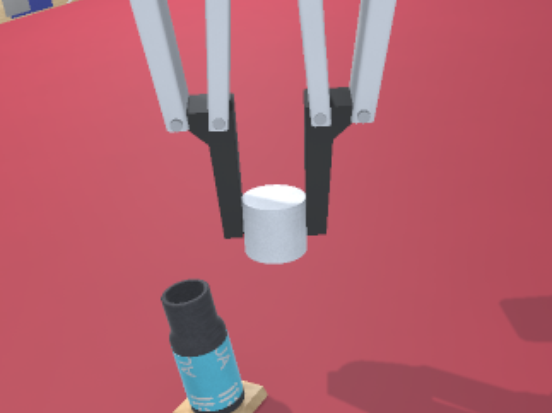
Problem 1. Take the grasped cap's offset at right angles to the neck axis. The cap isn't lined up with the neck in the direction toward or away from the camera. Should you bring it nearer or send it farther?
Nearer
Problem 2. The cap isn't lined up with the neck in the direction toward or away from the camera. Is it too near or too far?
Too far
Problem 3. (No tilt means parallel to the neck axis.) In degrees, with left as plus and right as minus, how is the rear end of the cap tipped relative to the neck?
-9°
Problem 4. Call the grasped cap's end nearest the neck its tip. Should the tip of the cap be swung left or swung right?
It should be swung right.
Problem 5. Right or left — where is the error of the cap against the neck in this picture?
Right
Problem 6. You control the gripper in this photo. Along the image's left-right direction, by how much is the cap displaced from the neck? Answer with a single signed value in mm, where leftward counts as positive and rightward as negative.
-40 mm
